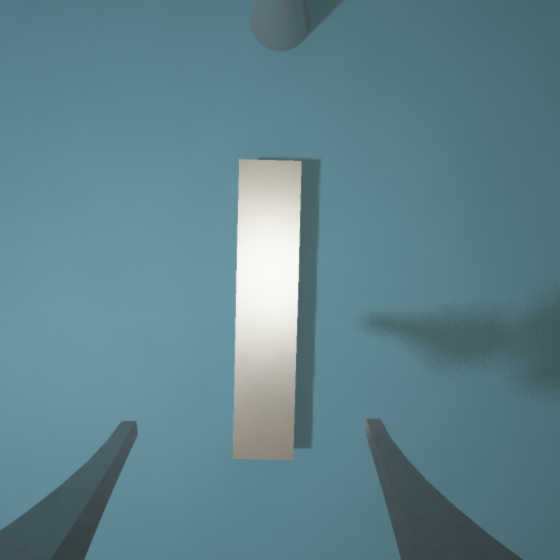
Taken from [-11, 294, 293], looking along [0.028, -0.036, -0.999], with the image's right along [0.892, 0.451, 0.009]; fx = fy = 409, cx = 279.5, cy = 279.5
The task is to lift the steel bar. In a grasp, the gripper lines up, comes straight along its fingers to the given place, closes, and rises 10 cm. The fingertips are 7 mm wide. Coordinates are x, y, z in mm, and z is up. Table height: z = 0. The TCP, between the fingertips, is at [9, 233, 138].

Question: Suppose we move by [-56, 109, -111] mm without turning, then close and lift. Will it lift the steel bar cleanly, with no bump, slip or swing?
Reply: No.

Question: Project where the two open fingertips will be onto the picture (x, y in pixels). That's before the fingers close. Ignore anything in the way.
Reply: [191, 170] and [328, 169]

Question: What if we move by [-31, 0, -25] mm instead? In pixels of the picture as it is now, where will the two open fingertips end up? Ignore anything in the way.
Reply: [93, 373] and [292, 372]

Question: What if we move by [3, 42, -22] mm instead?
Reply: [201, 325] and [403, 323]

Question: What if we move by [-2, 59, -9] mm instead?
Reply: [203, 286] and [422, 285]

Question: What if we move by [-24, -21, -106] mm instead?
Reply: [145, 372] and [282, 371]

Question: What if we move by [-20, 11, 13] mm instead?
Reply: [87, 389] and [338, 387]

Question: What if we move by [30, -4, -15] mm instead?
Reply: [207, 452] and [415, 450]

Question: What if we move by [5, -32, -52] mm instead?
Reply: [153, 444] and [323, 442]

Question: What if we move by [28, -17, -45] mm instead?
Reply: [202, 445] and [379, 443]
